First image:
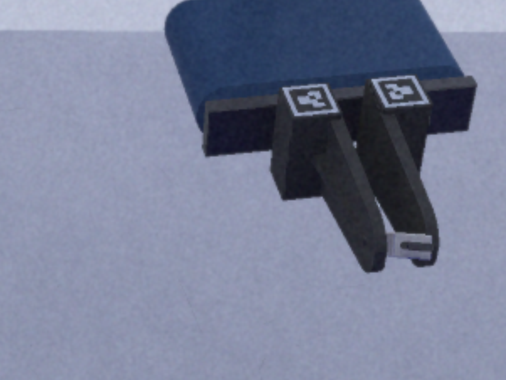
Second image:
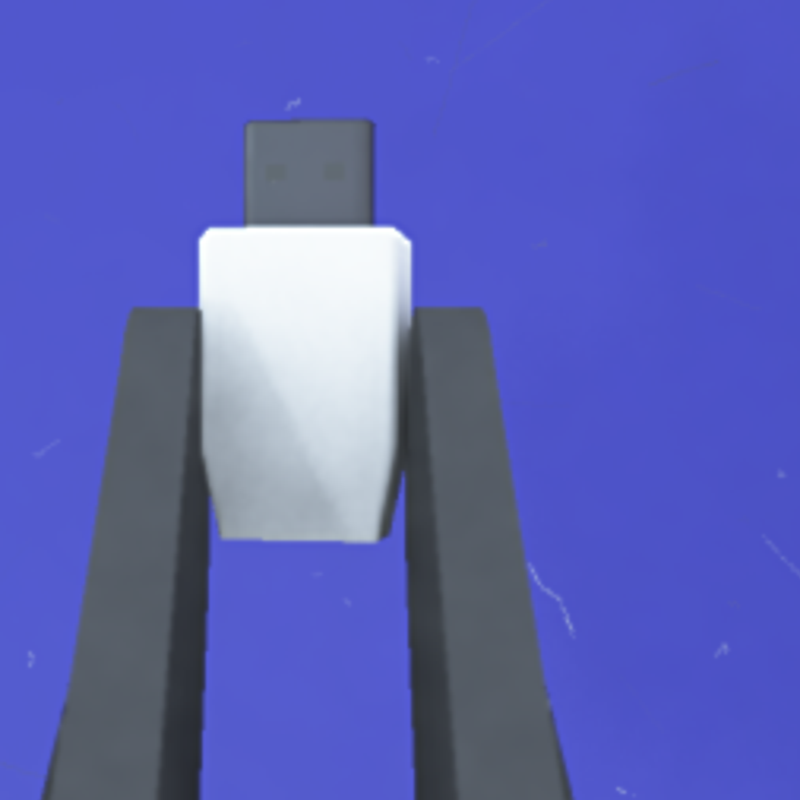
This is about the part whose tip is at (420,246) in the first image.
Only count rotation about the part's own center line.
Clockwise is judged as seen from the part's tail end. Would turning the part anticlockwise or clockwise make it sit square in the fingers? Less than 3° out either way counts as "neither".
clockwise
